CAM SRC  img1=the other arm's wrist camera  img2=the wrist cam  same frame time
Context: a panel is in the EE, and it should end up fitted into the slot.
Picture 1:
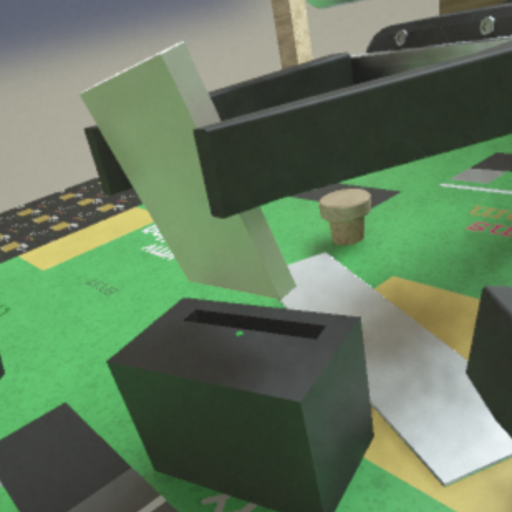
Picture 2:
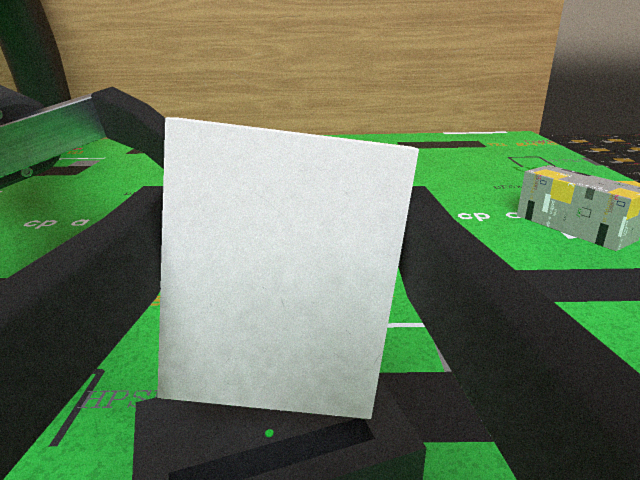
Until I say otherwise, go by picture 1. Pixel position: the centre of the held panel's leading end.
[236, 283]
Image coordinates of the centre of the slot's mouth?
[250, 323]
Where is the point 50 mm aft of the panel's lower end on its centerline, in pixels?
[144, 110]
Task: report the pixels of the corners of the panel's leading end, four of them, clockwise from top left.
[188, 281], [202, 270], [296, 286], [280, 300]
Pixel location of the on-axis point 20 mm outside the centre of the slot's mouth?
[235, 263]
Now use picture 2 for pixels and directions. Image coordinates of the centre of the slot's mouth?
[275, 455]
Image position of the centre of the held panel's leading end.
[266, 400]
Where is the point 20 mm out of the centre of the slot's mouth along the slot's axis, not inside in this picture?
[269, 390]
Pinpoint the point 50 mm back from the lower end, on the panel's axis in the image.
[289, 179]
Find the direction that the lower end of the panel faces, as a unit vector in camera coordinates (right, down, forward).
[-0.12, 0.96, 0.26]
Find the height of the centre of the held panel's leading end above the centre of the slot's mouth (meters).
0.015 m
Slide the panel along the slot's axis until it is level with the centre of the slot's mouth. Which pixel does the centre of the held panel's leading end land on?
[271, 447]
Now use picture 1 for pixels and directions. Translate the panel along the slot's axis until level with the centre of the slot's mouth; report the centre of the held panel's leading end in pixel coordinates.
[248, 327]
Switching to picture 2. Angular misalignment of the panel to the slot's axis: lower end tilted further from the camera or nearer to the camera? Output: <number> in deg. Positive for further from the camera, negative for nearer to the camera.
-8.5
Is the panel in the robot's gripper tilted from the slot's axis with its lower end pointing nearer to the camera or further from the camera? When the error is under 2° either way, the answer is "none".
nearer
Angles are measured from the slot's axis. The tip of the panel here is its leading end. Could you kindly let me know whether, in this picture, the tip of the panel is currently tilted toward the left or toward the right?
The tip is tilted toward the left.
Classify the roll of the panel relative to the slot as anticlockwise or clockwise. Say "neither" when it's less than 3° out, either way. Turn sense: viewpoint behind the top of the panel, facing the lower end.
clockwise
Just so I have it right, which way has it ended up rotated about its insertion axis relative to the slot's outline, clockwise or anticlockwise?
Clockwise
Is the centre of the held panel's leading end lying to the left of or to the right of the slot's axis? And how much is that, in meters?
left, 0.001 m
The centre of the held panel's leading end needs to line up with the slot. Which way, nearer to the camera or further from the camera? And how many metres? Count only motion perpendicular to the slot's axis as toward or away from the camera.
nearer, 0.002 m
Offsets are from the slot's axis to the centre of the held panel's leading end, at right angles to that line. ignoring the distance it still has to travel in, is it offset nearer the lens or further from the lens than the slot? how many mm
further from the lens, 2 mm
